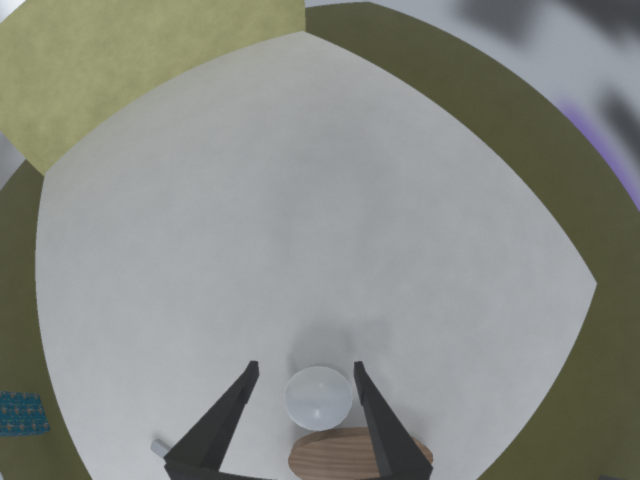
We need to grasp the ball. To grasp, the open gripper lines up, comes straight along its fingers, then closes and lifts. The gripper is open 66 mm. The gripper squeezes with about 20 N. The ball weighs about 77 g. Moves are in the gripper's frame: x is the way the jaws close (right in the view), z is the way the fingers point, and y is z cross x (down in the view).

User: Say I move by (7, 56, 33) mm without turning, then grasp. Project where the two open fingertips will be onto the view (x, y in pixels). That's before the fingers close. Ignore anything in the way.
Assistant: (280, 403) and (354, 402)

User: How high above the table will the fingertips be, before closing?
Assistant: 39 mm

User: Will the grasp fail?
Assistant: No

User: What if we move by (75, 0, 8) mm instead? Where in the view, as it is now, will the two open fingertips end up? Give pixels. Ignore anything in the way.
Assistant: (364, 363) and (445, 353)

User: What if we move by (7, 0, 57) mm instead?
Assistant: (279, 338) and (352, 338)

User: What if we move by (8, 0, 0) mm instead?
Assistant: (270, 368) and (365, 368)

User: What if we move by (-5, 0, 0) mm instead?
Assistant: (252, 367) and (346, 369)

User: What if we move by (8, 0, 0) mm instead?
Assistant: (270, 368) and (365, 368)

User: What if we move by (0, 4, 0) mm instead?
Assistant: (259, 372) and (353, 373)

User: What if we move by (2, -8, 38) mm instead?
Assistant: (270, 338) and (350, 338)

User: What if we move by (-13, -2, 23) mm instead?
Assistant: (249, 351) and (333, 353)
